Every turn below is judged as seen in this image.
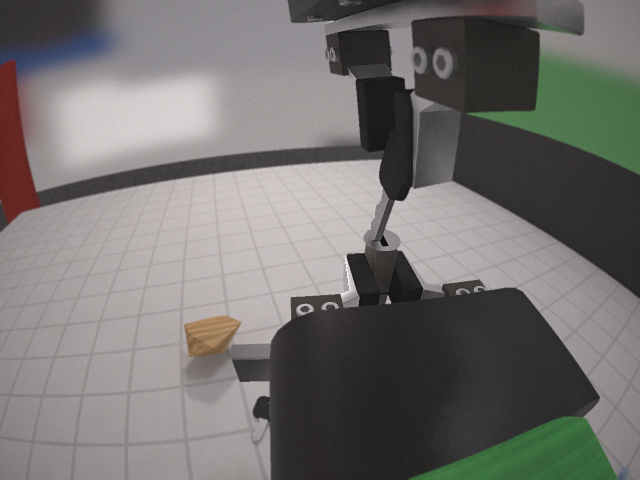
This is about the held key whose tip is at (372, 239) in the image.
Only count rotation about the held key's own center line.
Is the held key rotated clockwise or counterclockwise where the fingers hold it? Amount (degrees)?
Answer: Clockwise, 7.8°
